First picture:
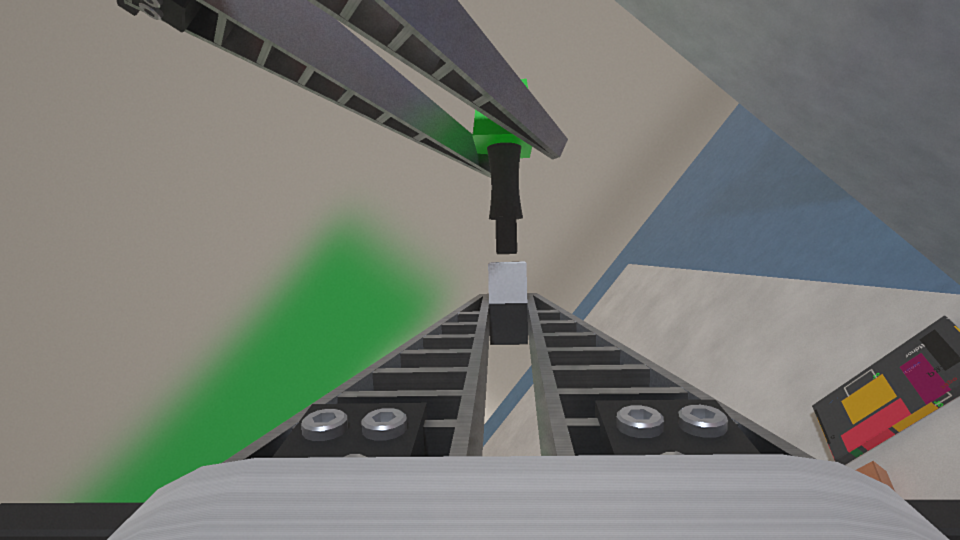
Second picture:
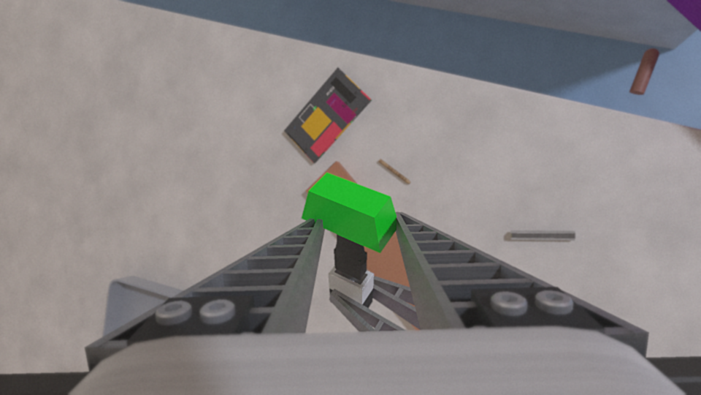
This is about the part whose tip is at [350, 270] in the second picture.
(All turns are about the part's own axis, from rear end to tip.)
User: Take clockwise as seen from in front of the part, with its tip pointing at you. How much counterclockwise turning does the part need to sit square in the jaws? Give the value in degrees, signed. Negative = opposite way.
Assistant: -31

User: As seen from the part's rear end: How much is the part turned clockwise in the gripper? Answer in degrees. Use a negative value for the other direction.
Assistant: 31

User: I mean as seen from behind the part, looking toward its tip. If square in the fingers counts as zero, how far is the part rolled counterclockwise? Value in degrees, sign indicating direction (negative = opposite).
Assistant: -31
